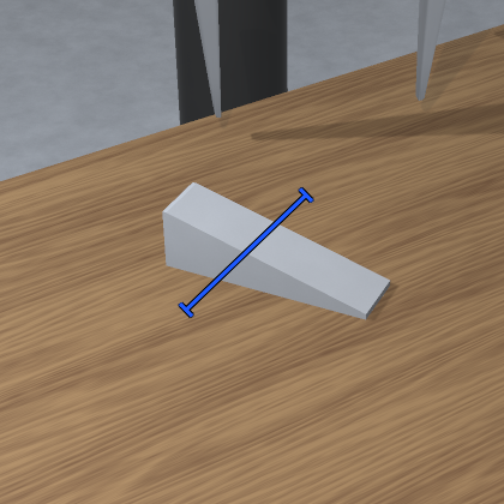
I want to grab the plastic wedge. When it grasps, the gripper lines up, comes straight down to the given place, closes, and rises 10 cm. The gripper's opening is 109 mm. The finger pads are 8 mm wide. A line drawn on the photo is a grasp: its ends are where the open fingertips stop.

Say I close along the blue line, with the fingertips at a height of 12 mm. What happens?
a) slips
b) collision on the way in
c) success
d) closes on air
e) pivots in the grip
c
